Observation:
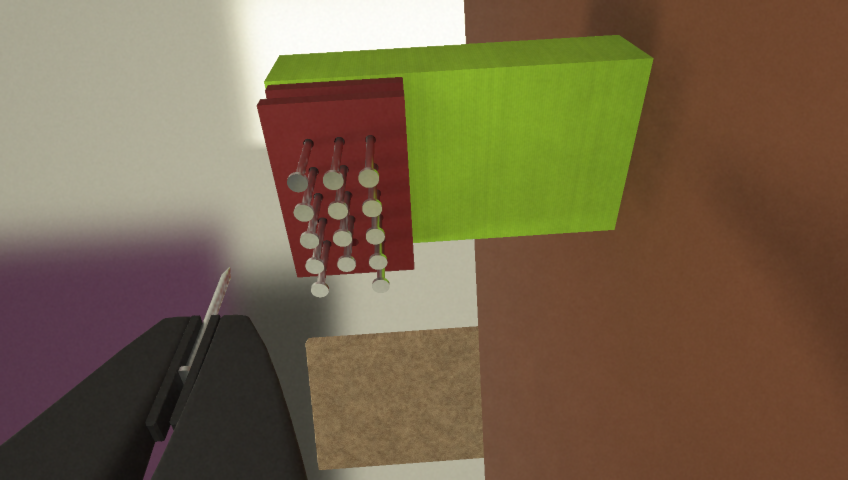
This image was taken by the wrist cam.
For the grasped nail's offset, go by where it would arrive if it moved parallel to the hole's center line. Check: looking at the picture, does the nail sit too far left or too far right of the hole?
Too far left
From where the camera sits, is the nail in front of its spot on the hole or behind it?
in front
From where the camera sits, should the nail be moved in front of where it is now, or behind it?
behind
